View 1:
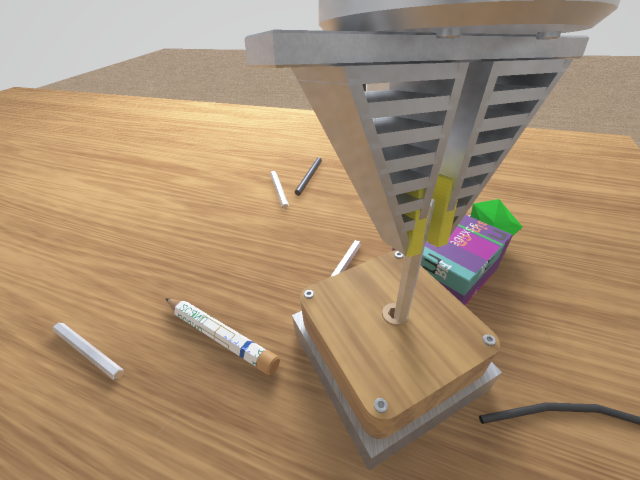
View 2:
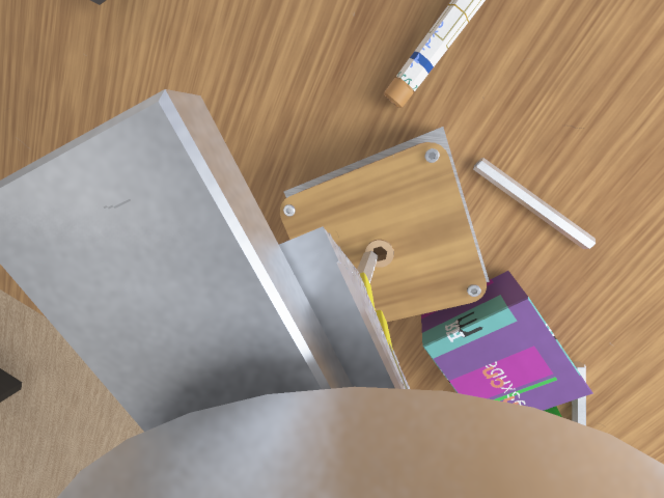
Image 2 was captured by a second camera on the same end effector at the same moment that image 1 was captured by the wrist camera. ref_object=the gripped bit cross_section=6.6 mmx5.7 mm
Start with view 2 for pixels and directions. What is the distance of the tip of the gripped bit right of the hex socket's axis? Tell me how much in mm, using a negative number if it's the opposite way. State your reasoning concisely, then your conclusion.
Tip at (370, 257), hex socket at (379, 253)
Gap along the axis ≈ 1.6 mm
Pushed straight in, it lands at (370, 256)
Its miss has a component of 7.5 px left
Scale that way ≈ 2.39 px/mm
Offset = 7.5 / 2.39 = 3.1 mm
=> -3.1
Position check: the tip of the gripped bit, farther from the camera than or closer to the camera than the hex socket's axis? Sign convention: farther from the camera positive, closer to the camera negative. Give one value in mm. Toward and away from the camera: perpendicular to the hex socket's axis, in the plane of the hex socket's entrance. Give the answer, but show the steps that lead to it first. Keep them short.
View 2: tip at (370, 257), hex socket at (379, 253)
View 1: tip at (400, 317), hex socket at (395, 313)
Let g be the gap along the axis, d the offset away from view 2's camera, and s the offset to the right in view 2
s ≈ -3.1 mm
In view 2 it looks 2.6 mm out along the axis: 0.33 g + 0.94 d + 0.03 s = 2.6
In view 1 it looks -1.2 mm out along the axis: 0.6 g + 0.13 d + 0.79 s = -1.2
Solving: g = 1.6 mm, d = 2.3 mm
=> +2.3
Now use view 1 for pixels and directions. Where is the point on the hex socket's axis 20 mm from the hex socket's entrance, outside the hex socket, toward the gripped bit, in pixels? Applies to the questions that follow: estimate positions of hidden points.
(400, 285)
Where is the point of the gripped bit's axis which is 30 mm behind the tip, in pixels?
(410, 272)
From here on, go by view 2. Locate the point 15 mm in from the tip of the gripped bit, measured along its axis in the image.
(365, 270)
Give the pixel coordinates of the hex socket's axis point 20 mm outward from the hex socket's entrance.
(374, 271)
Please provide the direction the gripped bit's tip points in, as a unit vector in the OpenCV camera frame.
[0.24, -0.31, 0.92]
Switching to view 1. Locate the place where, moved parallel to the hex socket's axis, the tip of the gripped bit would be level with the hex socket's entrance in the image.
(400, 319)
